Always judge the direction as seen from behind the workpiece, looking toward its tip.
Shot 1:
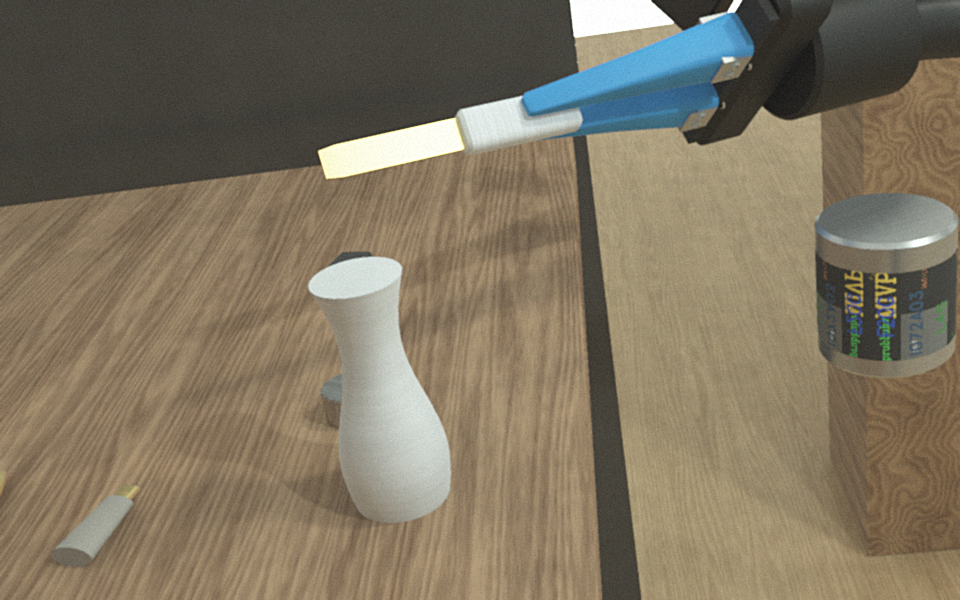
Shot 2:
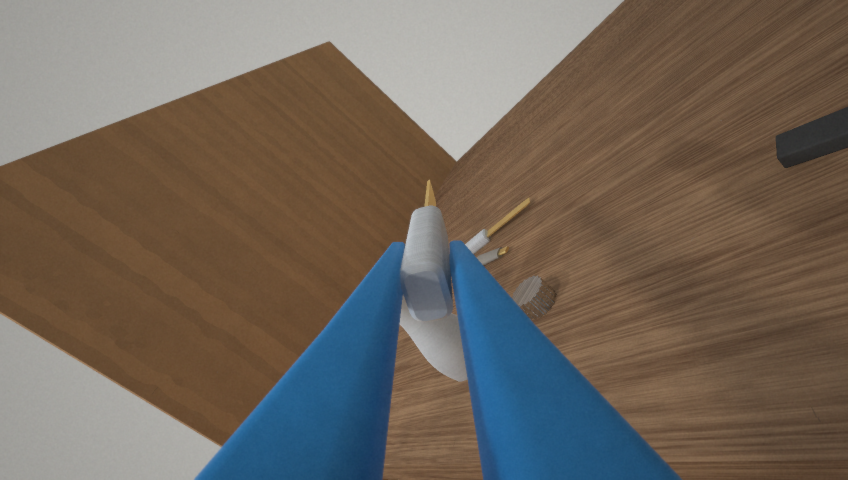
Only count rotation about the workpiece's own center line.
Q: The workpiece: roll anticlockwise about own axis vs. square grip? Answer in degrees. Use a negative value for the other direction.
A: 14.1

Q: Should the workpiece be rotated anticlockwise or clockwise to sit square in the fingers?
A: Clockwise
